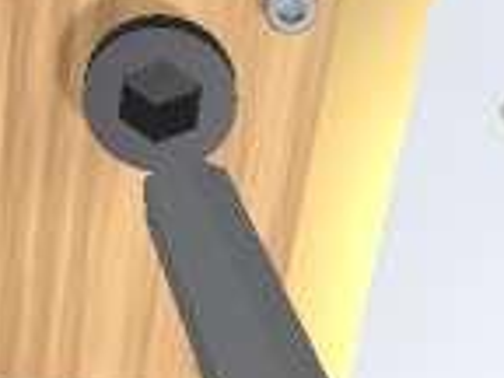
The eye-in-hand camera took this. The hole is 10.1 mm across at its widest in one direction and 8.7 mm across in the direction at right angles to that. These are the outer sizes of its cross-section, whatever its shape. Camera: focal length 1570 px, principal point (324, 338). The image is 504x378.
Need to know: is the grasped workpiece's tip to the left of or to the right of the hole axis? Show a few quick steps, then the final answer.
Leading end at (184, 193), hole at (160, 102)
Gap along the axis ≈ 22.8 mm
Pushed straight in, it lands at (185, 107)
Its miss has a component of 25.2 px to the right
Scale that way ≈ 9.04 px/mm
Offset = 25.2 / 9.04 = 2.8 mm
Final answer: Right
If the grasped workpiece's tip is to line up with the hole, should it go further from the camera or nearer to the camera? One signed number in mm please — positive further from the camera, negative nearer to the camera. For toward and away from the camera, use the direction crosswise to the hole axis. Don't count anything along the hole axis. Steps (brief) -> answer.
Leading end at (184, 193), hole at (160, 102)
Gap along the axis ≈ 22.8 mm
Pushed straight in, it lands at (185, 107)
Its miss has a component of 4.2 px further from the camera
Scale that way ≈ 8.45 px/mm
Offset = 4.2 / 8.45 = 0.5 mm
Final answer: -0.5
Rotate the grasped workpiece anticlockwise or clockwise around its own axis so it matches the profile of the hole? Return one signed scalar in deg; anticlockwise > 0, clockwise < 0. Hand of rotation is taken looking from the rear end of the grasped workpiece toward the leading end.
-11
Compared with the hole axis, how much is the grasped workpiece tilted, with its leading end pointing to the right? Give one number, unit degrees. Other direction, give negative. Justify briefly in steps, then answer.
Leading end at (184, 193)
30 mm back along its center line: (251, 350)
If it were straight, that would be at (184, 347)
The difference has a component of 67.5 px to the right
At about 12.11 px/mm, that's 67.5 / 12.11 = 5.6 mm
Its rear end leans asin(5.6 / 30) = 11° that way, so its leading end points to the left
Final answer: -11
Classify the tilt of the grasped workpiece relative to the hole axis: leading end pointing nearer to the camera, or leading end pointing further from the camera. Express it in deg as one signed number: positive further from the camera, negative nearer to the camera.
-1
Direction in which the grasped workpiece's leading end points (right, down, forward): [-0.26, -0.51, 0.82]
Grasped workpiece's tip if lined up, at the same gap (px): (156, 187)
